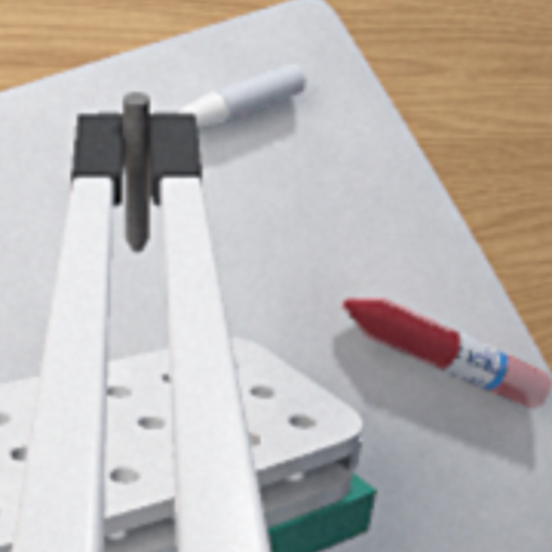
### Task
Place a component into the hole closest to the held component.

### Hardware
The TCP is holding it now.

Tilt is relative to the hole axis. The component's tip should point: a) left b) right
a
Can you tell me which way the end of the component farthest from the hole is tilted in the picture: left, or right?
Left
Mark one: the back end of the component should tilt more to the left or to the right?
right
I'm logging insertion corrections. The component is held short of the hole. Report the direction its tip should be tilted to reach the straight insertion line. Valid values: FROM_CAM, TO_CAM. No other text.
TO_CAM
